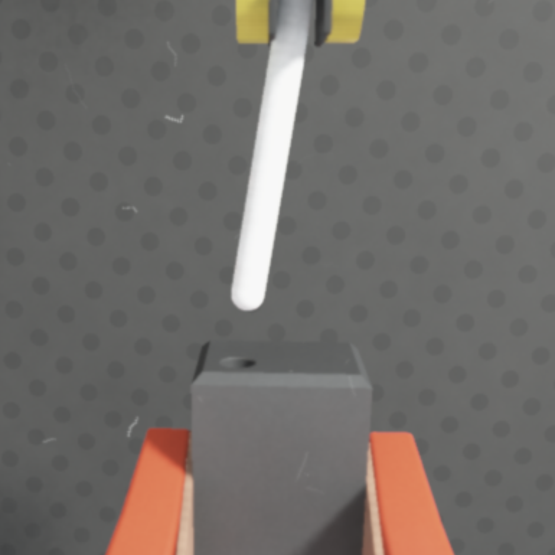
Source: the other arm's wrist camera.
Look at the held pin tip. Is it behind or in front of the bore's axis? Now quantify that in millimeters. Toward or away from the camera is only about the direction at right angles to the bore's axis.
In front, 7.9 mm
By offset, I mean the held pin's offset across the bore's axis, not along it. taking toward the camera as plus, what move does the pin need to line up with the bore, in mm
-7.9 mm
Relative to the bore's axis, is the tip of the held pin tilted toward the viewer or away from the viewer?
Toward
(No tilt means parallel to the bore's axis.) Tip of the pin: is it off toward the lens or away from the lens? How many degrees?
Toward the lens, 5°
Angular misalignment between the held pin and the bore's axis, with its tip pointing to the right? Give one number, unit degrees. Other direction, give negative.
-9
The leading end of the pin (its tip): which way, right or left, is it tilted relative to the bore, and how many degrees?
Left, 9°
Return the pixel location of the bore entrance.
(237, 362)
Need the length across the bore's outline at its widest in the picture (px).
34 px
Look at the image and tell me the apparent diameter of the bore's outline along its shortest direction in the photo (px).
10 px
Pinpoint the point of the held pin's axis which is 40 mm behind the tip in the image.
(293, 16)
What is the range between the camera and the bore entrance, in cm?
12.8 cm
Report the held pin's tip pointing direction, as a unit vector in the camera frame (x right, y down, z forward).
[-0.16, 0.97, 0.21]
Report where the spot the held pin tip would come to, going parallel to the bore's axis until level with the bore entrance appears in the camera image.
(244, 378)
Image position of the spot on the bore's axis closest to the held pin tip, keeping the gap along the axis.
(238, 297)
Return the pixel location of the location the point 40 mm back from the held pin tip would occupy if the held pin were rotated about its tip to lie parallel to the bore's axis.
(247, 8)
